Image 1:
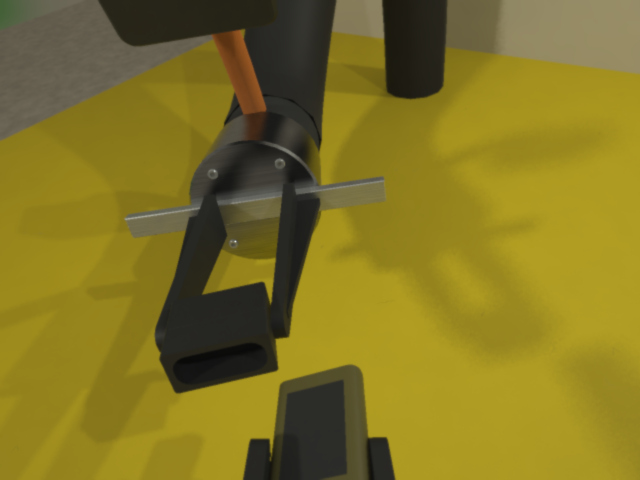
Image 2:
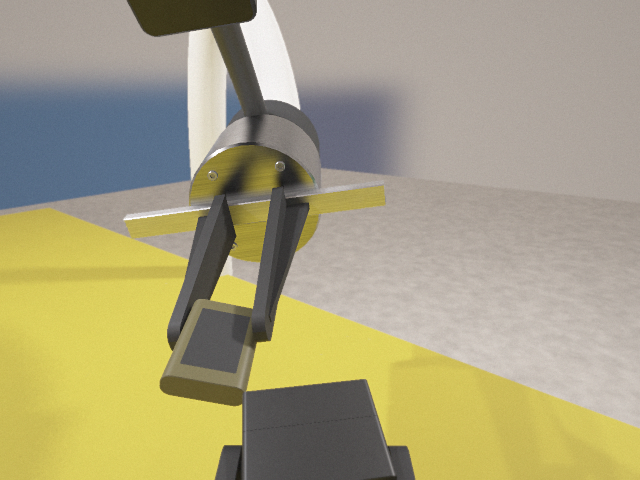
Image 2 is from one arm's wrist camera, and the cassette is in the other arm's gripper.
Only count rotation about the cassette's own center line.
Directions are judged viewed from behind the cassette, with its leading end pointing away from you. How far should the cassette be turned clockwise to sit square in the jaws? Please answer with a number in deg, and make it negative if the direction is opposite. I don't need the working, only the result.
21
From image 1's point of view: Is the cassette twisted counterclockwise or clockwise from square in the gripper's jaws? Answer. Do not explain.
Counterclockwise
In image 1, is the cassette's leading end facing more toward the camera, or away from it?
Away
